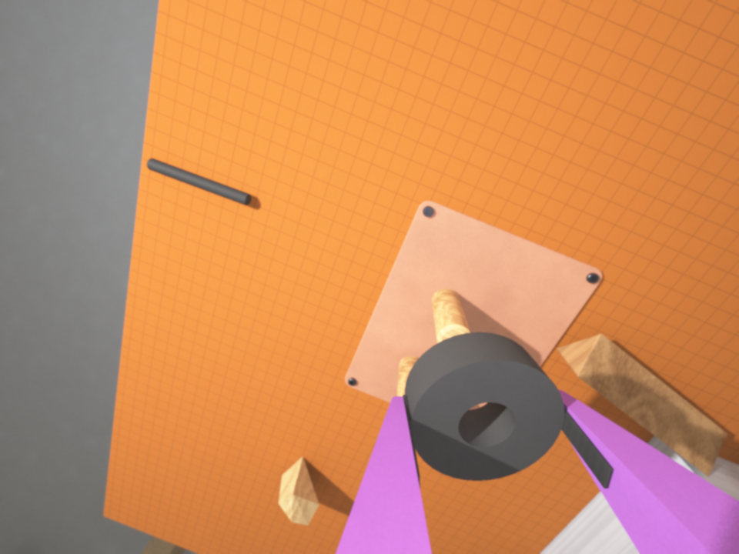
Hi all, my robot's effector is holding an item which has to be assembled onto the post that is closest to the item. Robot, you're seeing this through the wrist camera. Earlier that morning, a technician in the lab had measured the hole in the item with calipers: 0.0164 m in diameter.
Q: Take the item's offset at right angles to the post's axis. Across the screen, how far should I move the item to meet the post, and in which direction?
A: 1.6 mm to the left
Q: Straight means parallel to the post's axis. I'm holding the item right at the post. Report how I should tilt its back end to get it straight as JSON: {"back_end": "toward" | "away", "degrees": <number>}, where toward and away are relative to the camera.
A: {"back_end": "toward", "degrees": 2}
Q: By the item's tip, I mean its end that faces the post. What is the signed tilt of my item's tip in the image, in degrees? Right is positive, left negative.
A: -7°
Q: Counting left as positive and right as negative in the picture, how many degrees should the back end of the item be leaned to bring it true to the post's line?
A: 7°
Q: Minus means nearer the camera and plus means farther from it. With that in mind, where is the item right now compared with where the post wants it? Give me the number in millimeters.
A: -5.4 mm
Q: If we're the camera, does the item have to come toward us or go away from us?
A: away from us
